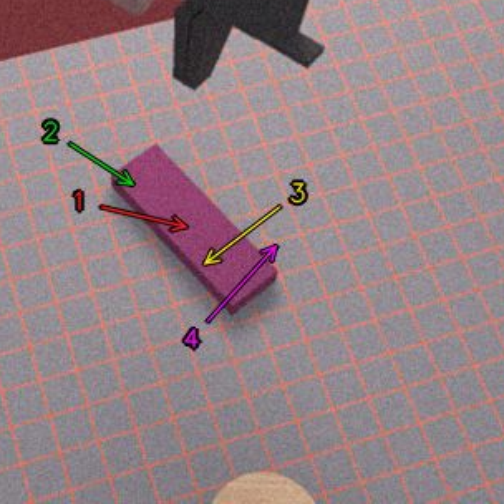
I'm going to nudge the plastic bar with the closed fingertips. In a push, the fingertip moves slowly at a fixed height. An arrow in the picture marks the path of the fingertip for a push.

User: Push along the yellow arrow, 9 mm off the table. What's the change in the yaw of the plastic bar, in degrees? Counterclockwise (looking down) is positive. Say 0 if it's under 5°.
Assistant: -32
